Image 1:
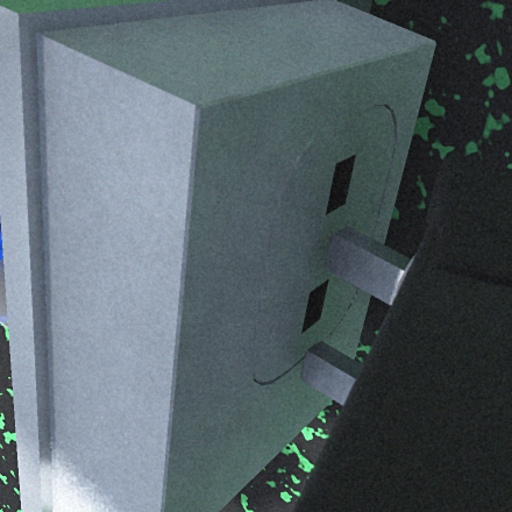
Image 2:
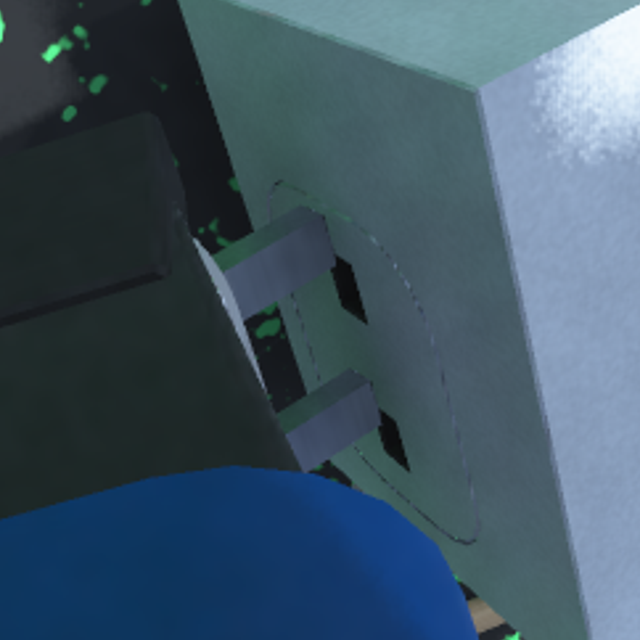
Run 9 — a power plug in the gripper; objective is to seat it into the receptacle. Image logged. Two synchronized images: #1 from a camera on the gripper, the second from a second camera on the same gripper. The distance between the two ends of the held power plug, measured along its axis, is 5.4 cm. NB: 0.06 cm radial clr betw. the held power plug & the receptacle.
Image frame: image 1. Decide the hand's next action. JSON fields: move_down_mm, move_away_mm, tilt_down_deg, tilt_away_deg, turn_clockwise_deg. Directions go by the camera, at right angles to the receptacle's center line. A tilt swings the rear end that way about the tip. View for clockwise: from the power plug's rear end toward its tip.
{"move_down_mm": -8.5, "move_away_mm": -3.2, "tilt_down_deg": -3, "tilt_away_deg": 4, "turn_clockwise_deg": 0}
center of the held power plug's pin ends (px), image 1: (320, 305)
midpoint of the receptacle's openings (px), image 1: (327, 248)
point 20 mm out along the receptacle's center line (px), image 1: (440, 302)
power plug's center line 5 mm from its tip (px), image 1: (346, 319)
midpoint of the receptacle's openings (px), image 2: (369, 364)
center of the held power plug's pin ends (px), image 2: (346, 316)
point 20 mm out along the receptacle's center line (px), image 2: (221, 447)
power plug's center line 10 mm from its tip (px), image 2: (273, 361)
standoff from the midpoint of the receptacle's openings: 1.9 mm
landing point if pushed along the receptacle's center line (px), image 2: (360, 309)
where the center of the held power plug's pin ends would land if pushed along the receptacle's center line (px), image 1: (310, 300)
